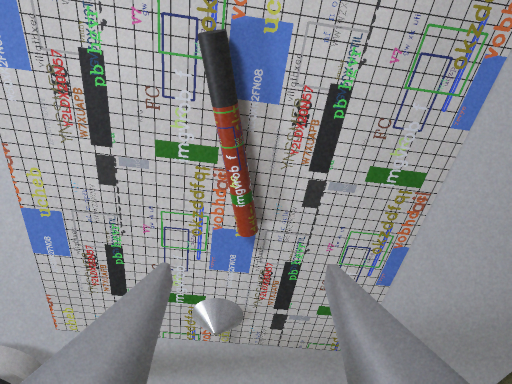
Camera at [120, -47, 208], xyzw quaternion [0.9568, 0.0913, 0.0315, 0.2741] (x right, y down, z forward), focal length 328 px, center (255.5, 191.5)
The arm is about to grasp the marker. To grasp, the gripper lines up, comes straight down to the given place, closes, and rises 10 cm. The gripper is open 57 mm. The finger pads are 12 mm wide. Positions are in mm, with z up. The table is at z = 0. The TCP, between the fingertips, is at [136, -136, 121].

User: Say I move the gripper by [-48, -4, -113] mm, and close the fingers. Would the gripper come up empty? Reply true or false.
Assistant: true

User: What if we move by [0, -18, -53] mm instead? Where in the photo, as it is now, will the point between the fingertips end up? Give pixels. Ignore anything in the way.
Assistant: [243, 223]

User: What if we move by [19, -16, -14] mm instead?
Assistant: [284, 280]
